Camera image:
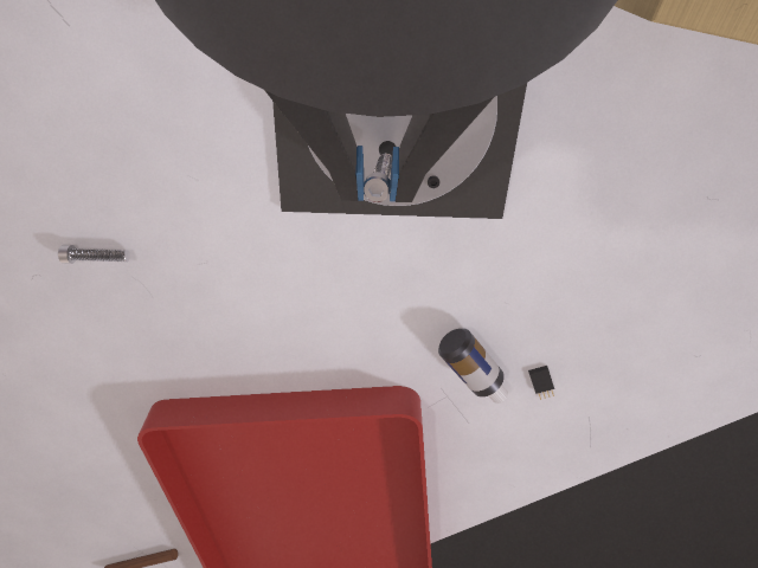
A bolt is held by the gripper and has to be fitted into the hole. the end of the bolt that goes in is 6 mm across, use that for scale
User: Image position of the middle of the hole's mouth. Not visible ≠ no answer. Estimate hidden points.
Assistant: (387, 149)
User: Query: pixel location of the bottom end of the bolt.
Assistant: (385, 160)
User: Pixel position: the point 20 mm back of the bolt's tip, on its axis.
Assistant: (380, 178)
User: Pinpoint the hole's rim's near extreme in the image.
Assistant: (387, 140)
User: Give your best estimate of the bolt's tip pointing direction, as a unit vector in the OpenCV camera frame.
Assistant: [0.11, -0.51, 0.85]
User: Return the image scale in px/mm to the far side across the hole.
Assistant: 2.4
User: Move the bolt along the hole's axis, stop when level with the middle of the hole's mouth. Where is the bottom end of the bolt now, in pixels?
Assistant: (385, 152)
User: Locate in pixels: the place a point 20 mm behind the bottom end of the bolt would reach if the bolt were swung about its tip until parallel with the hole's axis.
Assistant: (386, 182)
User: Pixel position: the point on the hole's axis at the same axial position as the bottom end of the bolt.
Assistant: (387, 157)
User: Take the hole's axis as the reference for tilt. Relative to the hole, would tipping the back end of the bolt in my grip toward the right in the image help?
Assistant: Yes
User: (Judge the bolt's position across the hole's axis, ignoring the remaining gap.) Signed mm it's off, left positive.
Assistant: 0.7 mm
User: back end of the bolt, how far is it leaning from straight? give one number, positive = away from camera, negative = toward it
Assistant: -4.1°
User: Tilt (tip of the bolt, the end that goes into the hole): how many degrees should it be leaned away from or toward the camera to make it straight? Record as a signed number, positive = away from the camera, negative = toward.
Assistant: -4.1°
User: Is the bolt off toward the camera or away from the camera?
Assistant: away from the camera
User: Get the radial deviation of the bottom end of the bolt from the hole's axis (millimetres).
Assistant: 1.4
